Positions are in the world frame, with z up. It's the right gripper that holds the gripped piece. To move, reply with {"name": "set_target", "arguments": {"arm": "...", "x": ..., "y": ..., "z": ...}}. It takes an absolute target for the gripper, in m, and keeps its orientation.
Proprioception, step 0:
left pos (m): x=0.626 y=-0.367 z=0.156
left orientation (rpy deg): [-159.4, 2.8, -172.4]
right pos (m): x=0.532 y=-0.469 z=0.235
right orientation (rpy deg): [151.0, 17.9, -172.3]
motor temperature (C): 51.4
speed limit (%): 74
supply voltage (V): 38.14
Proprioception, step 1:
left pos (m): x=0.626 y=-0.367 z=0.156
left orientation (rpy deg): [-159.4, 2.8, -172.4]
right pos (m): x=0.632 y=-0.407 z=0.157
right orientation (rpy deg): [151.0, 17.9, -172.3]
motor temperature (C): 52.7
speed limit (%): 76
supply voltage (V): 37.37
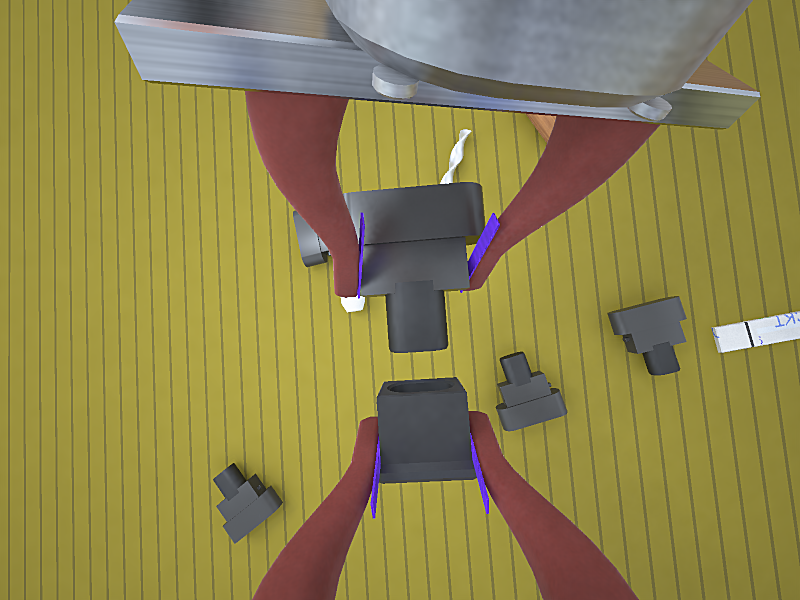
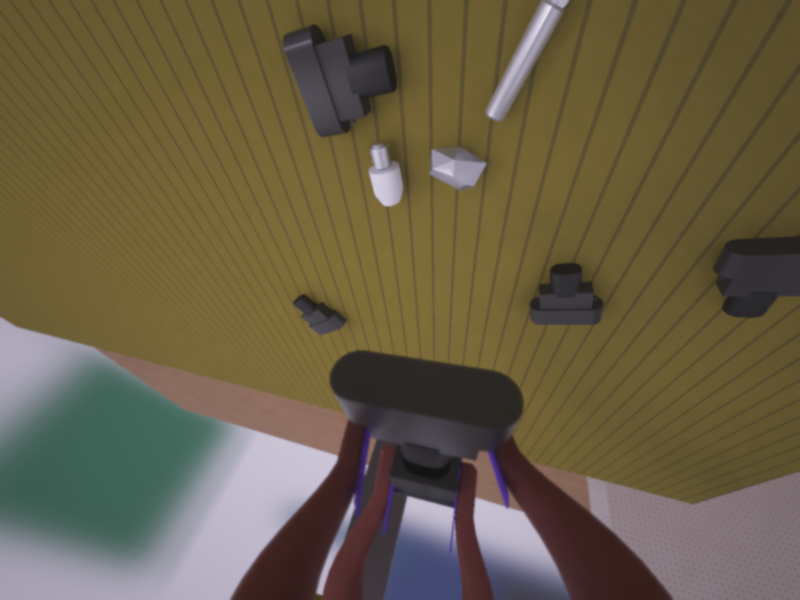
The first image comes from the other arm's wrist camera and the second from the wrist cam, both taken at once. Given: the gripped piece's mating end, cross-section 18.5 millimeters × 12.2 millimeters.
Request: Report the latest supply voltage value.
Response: 37.37 V
